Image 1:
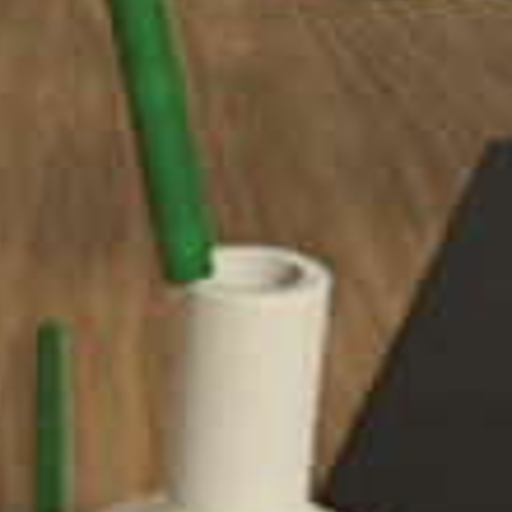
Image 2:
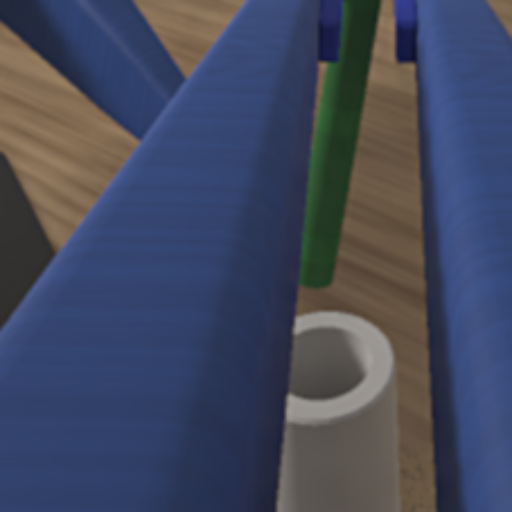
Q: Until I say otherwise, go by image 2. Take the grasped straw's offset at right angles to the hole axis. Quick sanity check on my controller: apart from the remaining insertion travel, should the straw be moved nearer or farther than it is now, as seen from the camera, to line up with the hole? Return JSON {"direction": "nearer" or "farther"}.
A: {"direction": "nearer"}
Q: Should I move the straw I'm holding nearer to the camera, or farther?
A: I should move it nearer.
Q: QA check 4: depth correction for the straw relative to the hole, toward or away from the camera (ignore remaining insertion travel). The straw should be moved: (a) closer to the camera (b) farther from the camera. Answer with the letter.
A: a
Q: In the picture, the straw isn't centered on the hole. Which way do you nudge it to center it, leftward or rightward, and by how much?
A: Rightward, 1 mm
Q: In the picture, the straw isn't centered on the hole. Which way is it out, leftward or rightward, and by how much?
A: Leftward, 1 mm
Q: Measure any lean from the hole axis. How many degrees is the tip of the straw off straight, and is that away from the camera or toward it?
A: 7.2°, toward the camera
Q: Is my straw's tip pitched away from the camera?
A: No.
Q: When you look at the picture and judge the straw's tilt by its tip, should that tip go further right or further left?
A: The tip should go further right.
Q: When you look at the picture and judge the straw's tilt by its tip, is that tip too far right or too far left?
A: The tip is too far left.
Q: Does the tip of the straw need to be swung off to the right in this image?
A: Yes.
